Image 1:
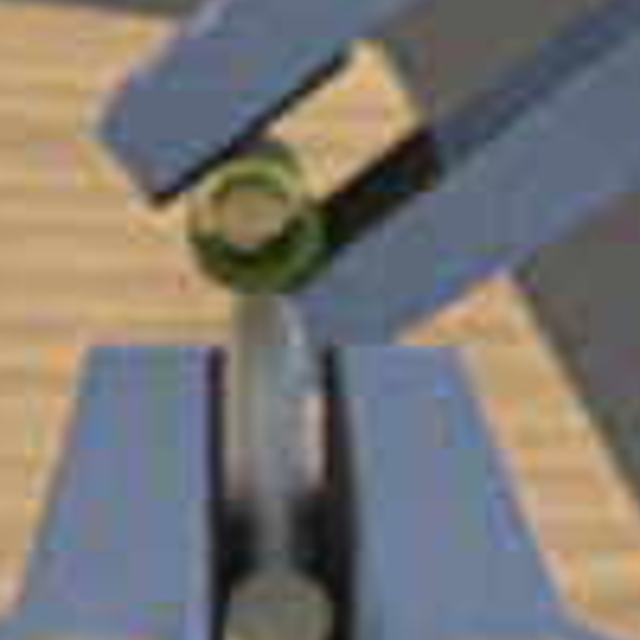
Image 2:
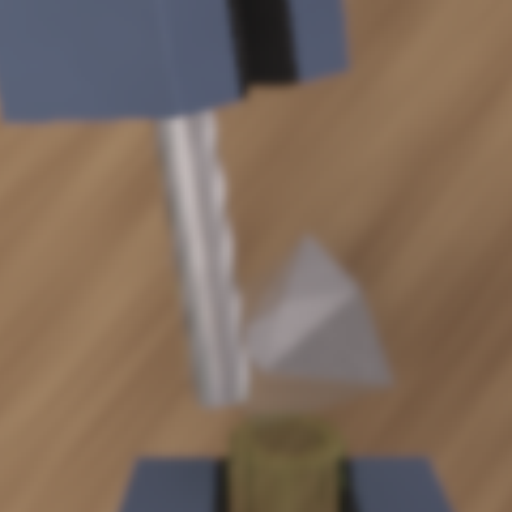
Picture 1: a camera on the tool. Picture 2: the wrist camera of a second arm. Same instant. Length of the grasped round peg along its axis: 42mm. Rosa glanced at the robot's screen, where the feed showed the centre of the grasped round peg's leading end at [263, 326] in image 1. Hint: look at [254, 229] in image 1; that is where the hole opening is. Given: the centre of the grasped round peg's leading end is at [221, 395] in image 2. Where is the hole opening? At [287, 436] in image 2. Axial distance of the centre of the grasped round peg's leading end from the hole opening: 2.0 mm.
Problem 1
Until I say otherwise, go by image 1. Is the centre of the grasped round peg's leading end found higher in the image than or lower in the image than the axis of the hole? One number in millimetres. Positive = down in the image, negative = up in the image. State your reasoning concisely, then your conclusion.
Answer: Tip at [263, 326], hole at [254, 229]
Gap along the axis ≈ 2.0 mm
Pushed straight in, it lands at [262, 321]
Its miss has a component of 91.2 px down in the image
Scale that way ≈ 12.78 px/mm
Offset = 91.2 / 12.78 = 7.1 mm
Answer: +7.1
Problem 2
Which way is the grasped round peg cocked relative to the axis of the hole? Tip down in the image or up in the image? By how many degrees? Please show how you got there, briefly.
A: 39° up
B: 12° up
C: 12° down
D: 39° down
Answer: Tip at [263, 326]
30 mm back along its center line: [272, 514]
If it were straight, that would be at [279, 420]
The difference has a component of 96.9 px down in the image
At about 15.64 px/mm, that's 96.9 / 15.64 = 6.2 mm
Its back end leans asin(6.2 / 30) = 12° that way, so its tip points up in the image
Answer: B
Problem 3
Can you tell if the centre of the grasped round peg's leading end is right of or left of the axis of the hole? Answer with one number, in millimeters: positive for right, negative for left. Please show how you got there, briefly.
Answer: Tip at [263, 326], hole at [254, 229]
Gap along the axis ≈ 2.0 mm
Pushed straight in, it lands at [262, 321]
Its miss has a component of 8.2 px right
Scale that way ≈ 12.84 px/mm
Offset = 8.2 / 12.84 = 0.6 mm
Answer: +0.6
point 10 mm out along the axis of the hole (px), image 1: [258, 250]
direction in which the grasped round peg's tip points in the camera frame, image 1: [0.04, -0.23, 0.97]
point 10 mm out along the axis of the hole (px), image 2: [290, 334]
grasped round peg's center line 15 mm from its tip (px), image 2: [198, 238]
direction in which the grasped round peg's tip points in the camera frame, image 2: [0.14, 0.98, 0.16]
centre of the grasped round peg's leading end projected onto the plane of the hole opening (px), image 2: [221, 415]
